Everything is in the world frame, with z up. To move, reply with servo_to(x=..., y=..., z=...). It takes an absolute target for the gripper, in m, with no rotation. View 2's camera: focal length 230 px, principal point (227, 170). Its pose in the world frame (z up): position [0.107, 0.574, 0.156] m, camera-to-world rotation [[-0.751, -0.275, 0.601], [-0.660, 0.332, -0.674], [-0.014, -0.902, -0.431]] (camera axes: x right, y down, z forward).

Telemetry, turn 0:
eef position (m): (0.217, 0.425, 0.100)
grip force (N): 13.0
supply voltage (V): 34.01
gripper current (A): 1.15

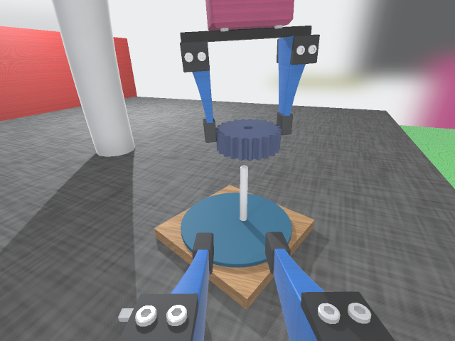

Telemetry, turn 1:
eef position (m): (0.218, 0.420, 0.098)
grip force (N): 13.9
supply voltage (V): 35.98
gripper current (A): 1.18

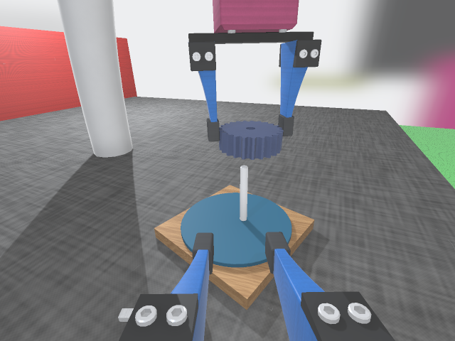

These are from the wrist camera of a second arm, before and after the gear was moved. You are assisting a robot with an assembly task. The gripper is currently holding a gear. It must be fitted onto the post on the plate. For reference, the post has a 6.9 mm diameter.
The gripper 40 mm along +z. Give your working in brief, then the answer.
Now at (0.218, 0.420, 0.098)
Move by (0.000, 0.000, 0.040)
x: 0.218 + 0.000 = 0.218
y: 0.420 + 0.000 = 0.420
z: 0.098 + 0.040 = 0.138
Final answer: servo_to(x=0.218, y=0.420, z=0.138)
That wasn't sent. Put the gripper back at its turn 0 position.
servo_to(x=0.217, y=0.425, z=0.100)
